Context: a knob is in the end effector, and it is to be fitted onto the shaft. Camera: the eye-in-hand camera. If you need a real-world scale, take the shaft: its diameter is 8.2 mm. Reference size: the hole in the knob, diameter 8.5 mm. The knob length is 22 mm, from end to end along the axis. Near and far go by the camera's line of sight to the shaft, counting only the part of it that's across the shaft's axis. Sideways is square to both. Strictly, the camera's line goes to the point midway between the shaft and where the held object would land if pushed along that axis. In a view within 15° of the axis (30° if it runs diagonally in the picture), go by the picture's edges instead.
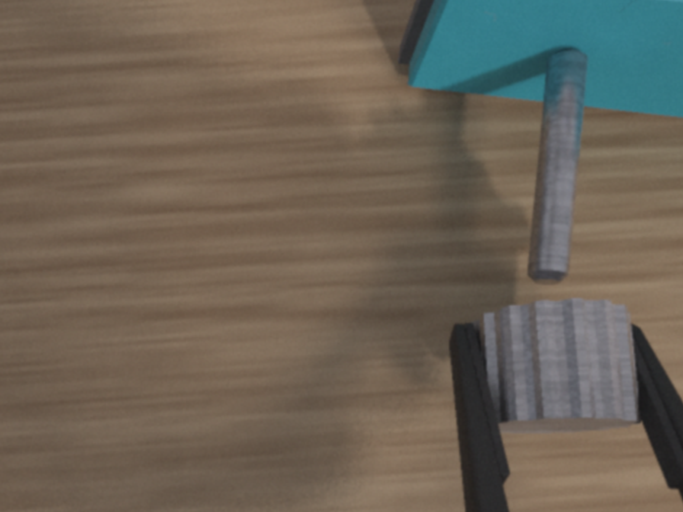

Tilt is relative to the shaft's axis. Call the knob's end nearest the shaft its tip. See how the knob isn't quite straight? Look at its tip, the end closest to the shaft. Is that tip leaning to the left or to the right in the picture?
Left
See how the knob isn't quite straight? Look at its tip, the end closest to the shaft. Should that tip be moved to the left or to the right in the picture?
Right
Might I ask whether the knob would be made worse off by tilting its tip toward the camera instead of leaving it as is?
No
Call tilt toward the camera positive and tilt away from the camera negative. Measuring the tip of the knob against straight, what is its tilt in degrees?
-3°
